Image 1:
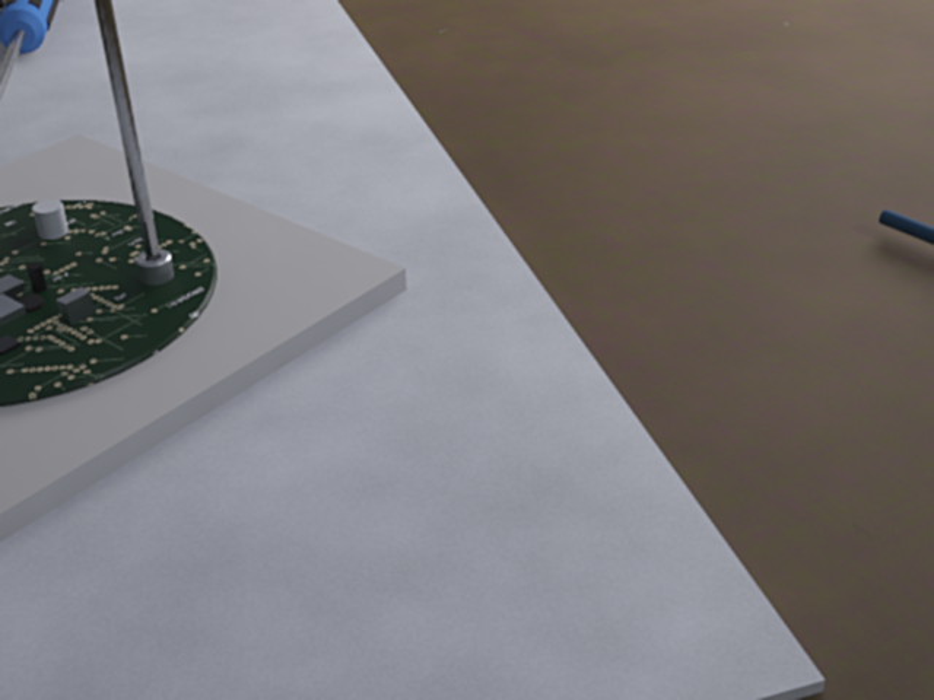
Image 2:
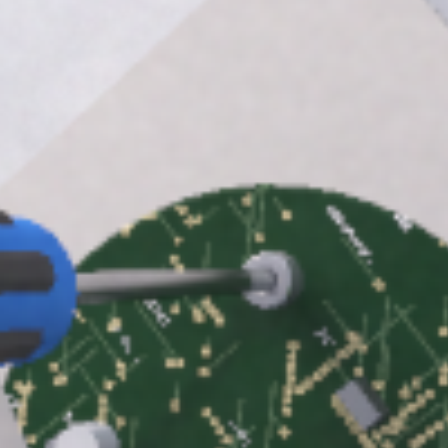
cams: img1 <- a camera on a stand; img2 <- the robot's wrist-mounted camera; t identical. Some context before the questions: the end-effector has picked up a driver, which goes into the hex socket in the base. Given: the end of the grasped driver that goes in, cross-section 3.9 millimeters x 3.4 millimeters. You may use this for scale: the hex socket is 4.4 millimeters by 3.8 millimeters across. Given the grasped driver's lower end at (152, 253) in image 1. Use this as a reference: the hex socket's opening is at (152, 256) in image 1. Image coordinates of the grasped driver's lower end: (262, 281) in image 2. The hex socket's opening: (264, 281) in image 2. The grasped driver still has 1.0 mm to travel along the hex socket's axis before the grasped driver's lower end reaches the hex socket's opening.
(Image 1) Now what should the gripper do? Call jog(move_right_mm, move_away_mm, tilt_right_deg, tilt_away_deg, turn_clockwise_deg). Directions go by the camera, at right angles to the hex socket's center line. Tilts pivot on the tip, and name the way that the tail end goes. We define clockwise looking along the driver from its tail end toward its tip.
jog(0.0, 0.0, 0, 0, 0)
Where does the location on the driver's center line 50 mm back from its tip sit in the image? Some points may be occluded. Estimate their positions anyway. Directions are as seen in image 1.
(115, 65)
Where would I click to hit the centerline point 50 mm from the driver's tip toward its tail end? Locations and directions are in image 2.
(131, 286)
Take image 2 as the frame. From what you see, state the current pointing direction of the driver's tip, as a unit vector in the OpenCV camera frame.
[0.44, 0.12, 0.89]
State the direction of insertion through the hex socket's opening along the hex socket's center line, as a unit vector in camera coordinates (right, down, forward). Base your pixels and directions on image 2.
[0.44, 0.13, 0.89]
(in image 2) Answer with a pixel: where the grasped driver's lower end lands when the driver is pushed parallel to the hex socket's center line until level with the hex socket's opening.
(264, 281)
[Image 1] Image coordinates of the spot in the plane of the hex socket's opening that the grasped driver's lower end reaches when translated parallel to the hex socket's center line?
(152, 256)
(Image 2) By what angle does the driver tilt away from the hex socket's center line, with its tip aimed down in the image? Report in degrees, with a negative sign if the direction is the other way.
0
